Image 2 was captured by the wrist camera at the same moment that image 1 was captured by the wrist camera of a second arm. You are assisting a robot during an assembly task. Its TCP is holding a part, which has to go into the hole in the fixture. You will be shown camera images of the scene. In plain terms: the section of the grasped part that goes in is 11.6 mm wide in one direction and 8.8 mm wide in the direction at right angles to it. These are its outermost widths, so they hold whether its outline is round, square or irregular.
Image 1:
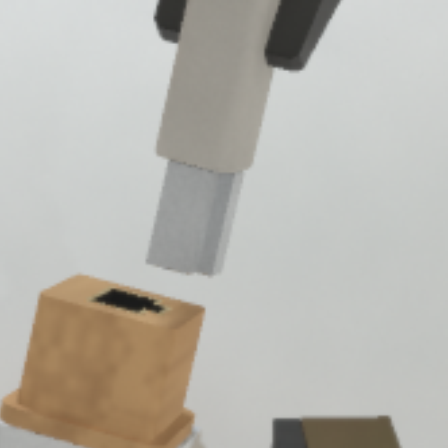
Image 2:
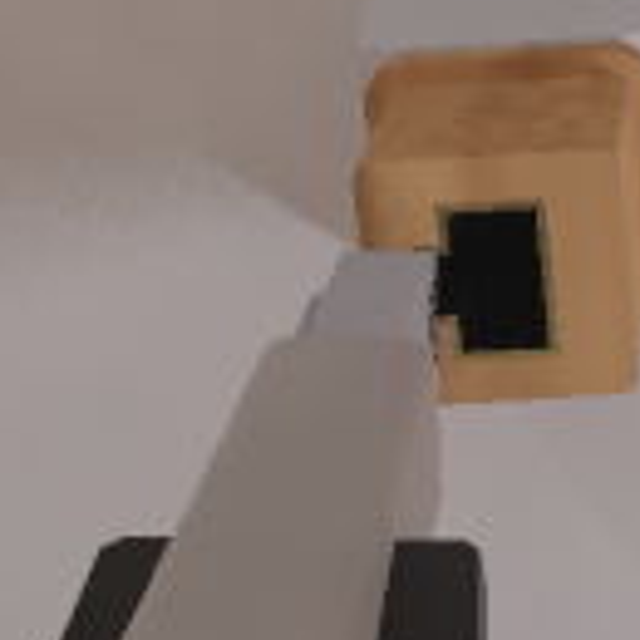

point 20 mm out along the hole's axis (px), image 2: (462, 414)
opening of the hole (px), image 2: (498, 281)
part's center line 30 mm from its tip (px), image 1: (226, 57)
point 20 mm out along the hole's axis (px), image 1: (155, 164)
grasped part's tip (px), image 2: (392, 321)
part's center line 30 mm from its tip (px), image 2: (304, 560)
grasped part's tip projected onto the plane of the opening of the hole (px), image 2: (408, 278)
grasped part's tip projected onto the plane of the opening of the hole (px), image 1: (169, 313)
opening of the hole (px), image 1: (125, 300)
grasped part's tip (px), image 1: (180, 265)
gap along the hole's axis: 7.1 mm

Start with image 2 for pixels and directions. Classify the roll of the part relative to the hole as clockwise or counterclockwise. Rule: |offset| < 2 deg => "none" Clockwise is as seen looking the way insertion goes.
clockwise

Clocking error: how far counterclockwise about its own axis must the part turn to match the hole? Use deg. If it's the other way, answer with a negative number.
5
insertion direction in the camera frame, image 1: [-0.21, 0.97, 0.13]

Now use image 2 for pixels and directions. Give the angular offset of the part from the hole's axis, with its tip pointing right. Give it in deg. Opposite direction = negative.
0
